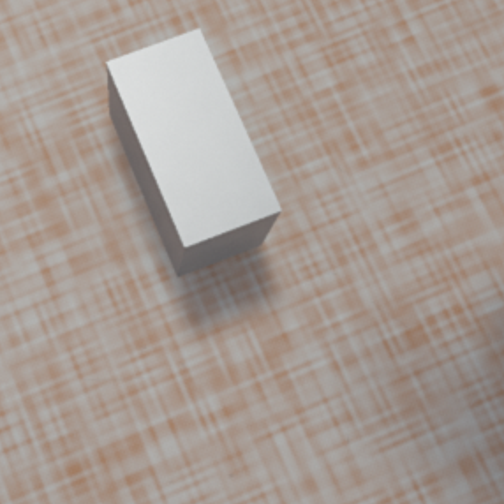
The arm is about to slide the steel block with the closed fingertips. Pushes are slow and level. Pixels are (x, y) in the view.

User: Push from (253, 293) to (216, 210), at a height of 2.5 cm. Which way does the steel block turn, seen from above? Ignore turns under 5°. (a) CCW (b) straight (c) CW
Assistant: b
